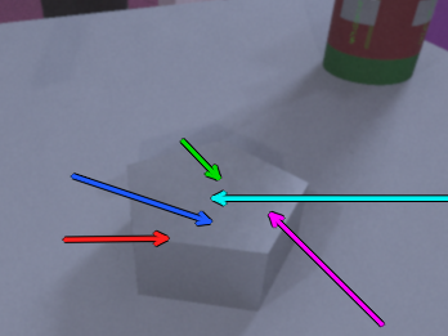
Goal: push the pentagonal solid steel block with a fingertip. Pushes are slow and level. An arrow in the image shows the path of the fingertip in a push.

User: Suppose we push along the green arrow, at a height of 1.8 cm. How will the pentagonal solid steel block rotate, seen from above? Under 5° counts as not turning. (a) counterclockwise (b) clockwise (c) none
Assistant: b
